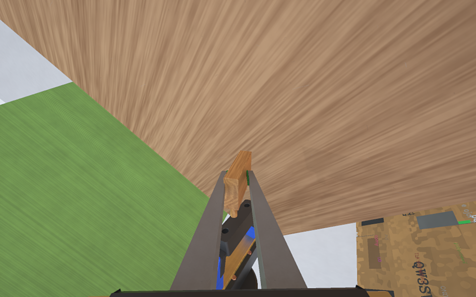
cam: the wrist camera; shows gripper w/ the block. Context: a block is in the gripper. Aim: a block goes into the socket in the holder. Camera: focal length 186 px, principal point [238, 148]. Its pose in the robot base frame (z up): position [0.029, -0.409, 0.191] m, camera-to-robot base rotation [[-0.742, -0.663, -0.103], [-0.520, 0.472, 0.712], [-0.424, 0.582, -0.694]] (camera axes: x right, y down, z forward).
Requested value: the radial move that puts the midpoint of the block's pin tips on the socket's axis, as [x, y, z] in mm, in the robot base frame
[1.9, -1.0, 7.4]
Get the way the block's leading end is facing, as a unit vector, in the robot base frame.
[-0.65, 0.71, 0.26]
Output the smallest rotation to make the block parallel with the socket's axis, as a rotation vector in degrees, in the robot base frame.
[2, -1, 8]
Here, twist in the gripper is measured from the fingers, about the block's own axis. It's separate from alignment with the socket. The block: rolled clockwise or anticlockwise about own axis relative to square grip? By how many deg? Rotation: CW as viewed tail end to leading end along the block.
15° clockwise
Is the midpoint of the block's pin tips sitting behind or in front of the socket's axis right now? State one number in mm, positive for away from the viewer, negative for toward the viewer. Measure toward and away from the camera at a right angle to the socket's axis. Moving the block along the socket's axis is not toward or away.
6.2
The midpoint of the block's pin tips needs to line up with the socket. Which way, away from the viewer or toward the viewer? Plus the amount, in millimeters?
6.2 mm toward
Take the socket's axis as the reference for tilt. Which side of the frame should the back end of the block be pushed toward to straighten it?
Left
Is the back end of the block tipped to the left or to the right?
right
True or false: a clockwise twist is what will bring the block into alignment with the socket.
True
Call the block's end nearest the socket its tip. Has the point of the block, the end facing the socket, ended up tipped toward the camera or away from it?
Away from it
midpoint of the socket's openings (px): [237, 216]
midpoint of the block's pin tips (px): [239, 201]
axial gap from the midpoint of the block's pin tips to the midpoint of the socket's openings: 12.9 mm
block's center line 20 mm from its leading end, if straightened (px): [236, 184]
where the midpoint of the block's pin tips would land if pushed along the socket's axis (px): [240, 212]
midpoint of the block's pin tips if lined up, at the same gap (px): [235, 206]
